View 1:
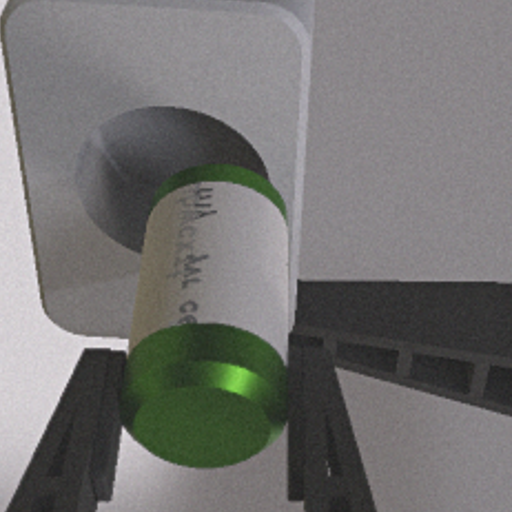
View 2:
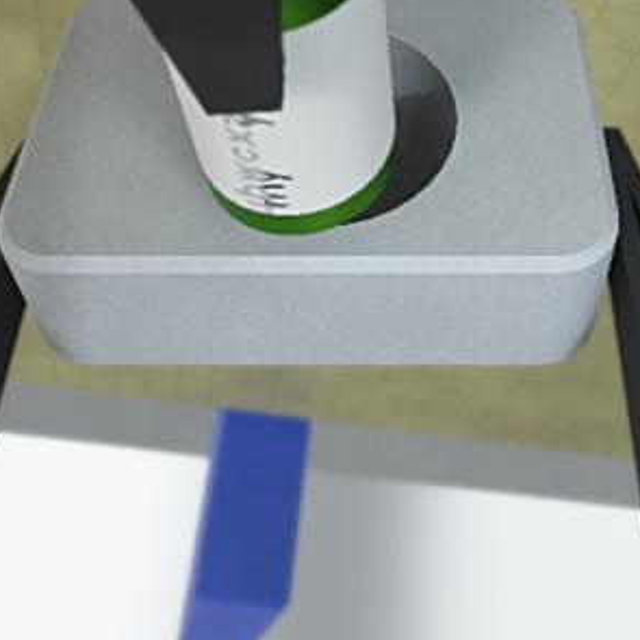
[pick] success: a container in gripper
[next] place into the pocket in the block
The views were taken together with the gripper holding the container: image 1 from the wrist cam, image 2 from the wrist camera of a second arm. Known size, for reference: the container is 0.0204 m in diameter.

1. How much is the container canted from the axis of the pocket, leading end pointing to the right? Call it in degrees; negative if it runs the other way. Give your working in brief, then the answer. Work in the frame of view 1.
Leading end at [219, 207]
30 mm back along its center line: [207, 364]
If it were straight, that would be at [193, 356]
The difference has a component of 15.2 px to the right
At about 7.9 px/mm, that's 15.2 / 7.9 = 1.9 mm
Its back end leans asin(1.9 / 30) = 4° that way, so its leading end points to the left
Answer: -4

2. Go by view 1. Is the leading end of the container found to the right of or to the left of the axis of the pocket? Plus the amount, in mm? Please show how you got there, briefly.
Leading end at [219, 207], pocket at [173, 188]
Gap along the axis ≈ 1.0 mm
Pushed straight in, it lands at [220, 203]
Its miss has a component of 49.0 px to the right
Scale that way ≈ 6.71 px/mm
Offset = 49.0 / 6.71 = 7.3 mm
Answer: right, 7.3 mm

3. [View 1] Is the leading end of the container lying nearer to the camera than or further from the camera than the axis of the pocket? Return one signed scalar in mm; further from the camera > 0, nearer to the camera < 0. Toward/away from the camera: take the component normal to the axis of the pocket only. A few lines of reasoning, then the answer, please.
View 1: leading end at [219, 207], pocket at [173, 188]
View 2: leading end at [303, 161], pocket at [329, 116]
Let g be the gap along the axis, d the offset away from view 1's camera, and s the offset to the right in view 1
s ≈ 7.3 mm
In view 1 it looks 1.3 mm out along the axis: 0.63 g + 0.78 d - 0.03 s = 1.3
In view 2 it looks -3.1 mm across the axis (right is positive): -0.96 d - 0.28 s = -3.1
Solving: g = 1.0 mm, d = 1.1 mm
Answer: 1.1

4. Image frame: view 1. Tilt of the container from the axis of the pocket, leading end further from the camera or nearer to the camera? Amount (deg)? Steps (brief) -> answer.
If it were straight, the container would be seen about 40° from end-on
It's seen about 42° from end-on
Its back end leans 42 - 40 = 2° further from the camera, so its leading end points nearer to the camera
Answer: nearer, 2°

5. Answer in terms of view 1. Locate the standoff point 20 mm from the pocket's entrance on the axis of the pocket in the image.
[151, 280]

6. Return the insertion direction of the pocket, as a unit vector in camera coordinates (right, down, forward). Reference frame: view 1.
[0.05, -0.61, 0.79]

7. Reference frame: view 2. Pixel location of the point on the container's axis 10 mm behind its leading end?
[291, 104]

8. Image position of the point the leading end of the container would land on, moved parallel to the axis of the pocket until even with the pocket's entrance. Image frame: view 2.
[303, 166]

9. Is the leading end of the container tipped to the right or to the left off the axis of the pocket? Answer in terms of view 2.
right

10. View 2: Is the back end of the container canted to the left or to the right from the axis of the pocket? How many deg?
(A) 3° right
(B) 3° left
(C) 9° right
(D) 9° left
B
